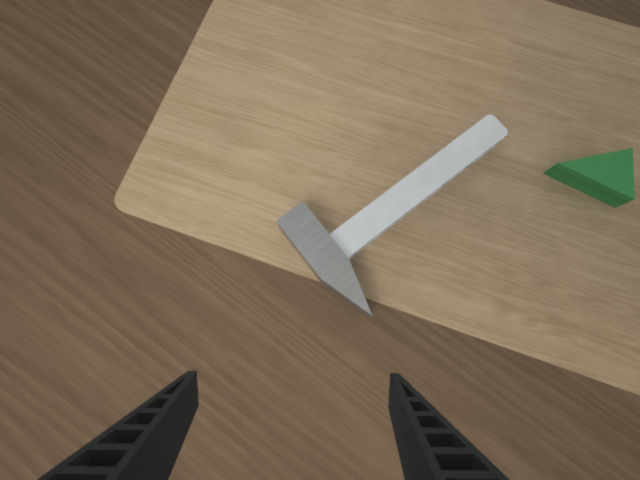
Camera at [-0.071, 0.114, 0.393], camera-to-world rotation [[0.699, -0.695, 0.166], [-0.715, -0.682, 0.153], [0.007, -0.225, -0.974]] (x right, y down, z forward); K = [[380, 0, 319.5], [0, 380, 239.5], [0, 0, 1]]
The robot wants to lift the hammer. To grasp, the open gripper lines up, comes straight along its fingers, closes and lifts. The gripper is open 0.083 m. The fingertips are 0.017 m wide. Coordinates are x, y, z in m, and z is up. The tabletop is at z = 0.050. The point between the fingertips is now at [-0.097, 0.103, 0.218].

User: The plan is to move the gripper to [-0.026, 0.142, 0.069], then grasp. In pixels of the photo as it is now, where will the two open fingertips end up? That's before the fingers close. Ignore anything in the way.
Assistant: [283, 265] and [379, 266]

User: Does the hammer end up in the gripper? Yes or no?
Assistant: Yes
